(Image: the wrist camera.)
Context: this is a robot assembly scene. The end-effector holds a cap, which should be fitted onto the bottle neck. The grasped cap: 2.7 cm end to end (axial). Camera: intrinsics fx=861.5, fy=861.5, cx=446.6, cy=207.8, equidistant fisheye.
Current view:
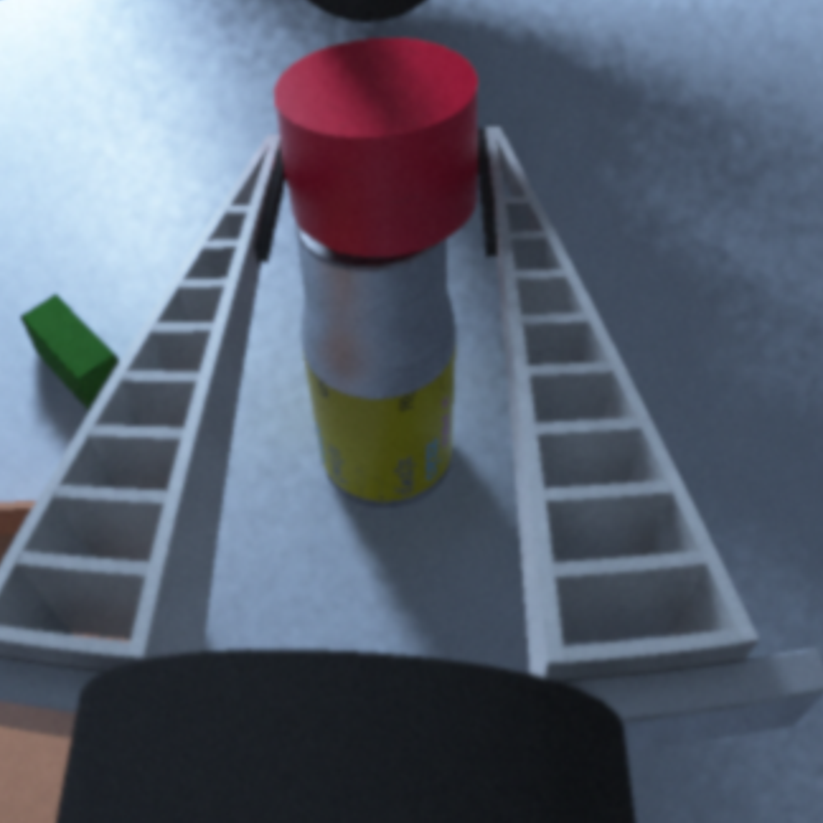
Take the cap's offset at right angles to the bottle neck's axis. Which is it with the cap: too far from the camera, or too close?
Too close to the camera, 2.5 mm.

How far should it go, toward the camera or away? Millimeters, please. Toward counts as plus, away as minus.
-2.5 mm

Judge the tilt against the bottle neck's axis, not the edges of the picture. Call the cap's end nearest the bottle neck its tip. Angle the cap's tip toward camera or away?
away

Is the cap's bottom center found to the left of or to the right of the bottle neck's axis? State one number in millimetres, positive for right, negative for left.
3.0

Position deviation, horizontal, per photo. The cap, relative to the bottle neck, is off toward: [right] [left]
Right

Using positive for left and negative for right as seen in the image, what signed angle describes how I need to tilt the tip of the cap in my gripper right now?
2°

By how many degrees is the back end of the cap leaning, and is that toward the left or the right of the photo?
2°, toward the left.

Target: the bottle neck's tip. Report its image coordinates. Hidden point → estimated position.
x=371, y=216

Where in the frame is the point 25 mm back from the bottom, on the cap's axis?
x=375, y=93

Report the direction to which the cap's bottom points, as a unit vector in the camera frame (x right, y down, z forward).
[0.02, 0.80, 0.61]

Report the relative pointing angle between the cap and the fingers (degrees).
90°

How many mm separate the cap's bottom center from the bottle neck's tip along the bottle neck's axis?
7.3 mm

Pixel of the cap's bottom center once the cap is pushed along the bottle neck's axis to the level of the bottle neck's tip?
x=385, y=223
